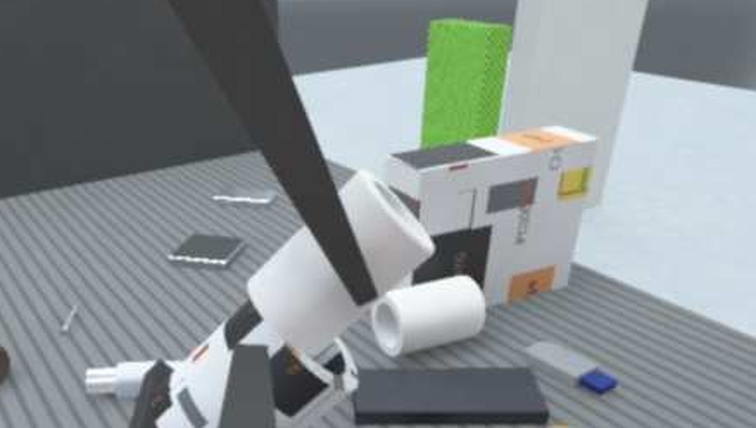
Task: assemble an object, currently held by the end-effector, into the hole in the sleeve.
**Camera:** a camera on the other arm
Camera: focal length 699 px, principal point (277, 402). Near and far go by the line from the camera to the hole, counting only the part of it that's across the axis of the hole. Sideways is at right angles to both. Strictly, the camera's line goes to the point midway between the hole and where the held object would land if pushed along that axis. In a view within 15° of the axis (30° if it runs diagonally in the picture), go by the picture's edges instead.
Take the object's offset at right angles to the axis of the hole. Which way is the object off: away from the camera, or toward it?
toward
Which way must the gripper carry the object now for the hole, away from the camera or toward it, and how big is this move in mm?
Away from the camera, 8 mm.
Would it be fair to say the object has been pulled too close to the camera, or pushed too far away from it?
pulled
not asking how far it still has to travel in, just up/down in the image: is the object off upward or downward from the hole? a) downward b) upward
b
